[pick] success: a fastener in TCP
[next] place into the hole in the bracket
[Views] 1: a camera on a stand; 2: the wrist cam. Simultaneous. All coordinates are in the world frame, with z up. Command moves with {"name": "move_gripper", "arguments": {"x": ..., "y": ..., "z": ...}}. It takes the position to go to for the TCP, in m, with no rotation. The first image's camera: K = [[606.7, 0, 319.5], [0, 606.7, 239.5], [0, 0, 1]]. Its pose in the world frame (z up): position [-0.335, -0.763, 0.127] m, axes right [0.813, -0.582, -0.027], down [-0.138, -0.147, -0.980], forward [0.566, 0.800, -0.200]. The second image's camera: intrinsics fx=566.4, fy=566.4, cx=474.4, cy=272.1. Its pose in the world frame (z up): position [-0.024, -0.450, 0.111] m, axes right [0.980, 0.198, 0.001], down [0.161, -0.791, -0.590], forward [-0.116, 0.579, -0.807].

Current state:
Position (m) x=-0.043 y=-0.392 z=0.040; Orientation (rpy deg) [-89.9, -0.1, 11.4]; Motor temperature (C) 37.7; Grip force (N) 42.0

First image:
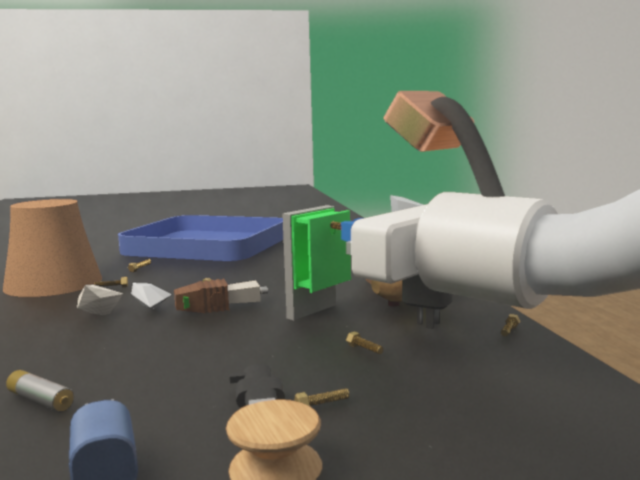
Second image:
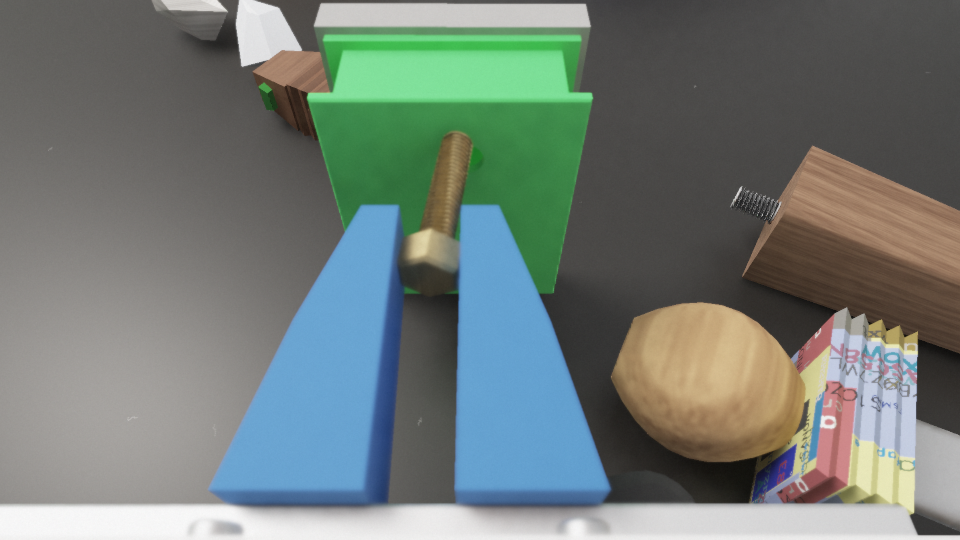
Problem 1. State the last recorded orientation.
[-89.9, -0.1, 11.4]

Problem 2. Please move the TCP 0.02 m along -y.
{"name": "move_gripper", "arguments": {"x": -0.043, "y": -0.412, "z": 0.040}}
